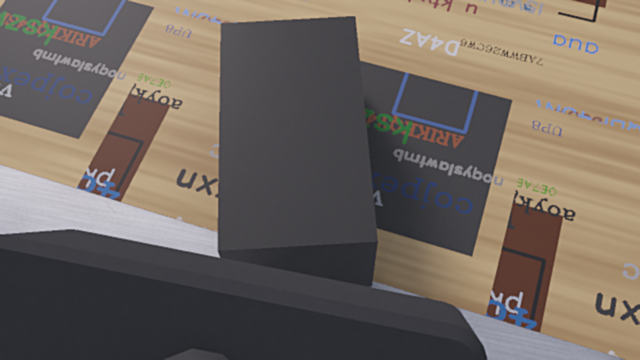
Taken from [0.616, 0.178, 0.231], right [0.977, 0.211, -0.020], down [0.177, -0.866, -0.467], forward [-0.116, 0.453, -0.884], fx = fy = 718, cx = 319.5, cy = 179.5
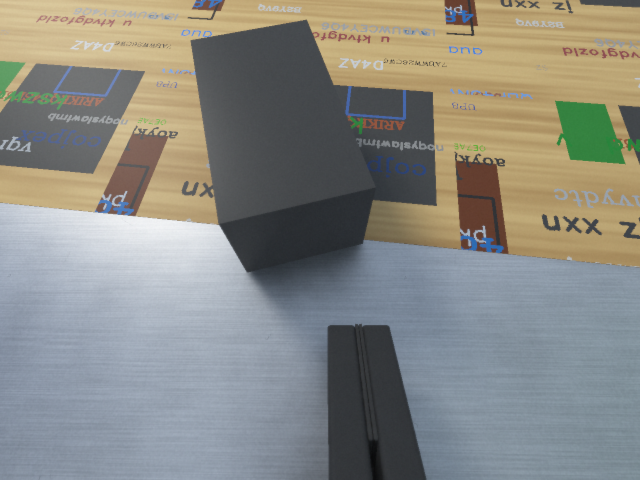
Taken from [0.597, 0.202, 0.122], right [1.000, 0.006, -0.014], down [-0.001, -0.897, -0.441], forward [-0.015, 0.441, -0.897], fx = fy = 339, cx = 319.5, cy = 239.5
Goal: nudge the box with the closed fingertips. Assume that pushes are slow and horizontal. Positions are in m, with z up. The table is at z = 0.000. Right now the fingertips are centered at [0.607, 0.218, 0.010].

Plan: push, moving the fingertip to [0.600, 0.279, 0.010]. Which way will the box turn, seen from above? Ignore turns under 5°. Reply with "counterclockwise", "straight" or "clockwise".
counterclockwise
